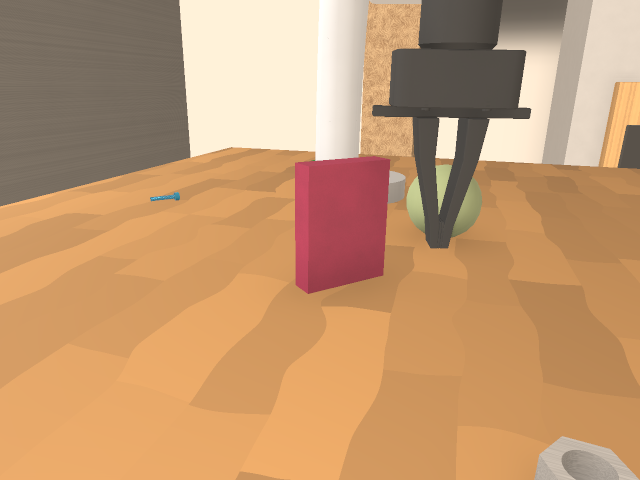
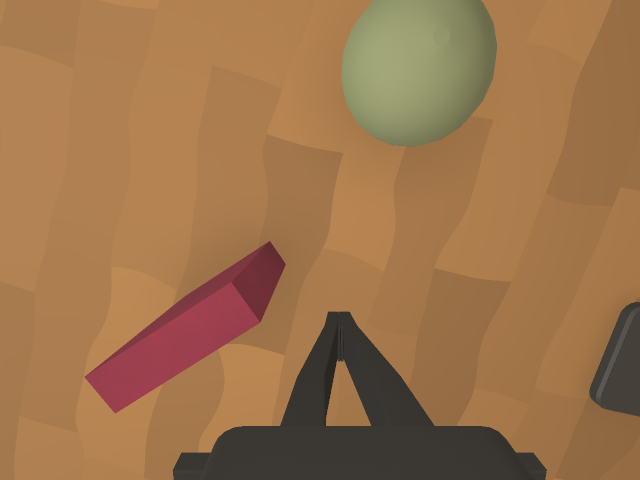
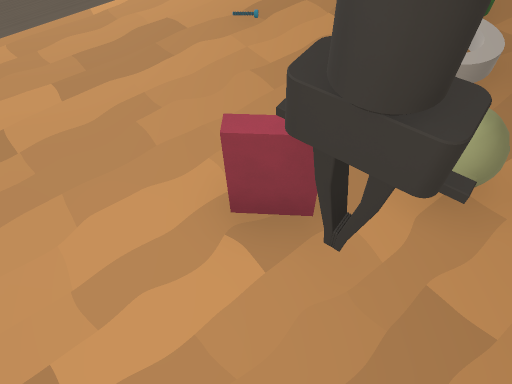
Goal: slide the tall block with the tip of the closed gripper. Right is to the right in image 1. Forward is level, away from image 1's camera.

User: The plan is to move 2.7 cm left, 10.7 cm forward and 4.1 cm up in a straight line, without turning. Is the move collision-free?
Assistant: Yes.
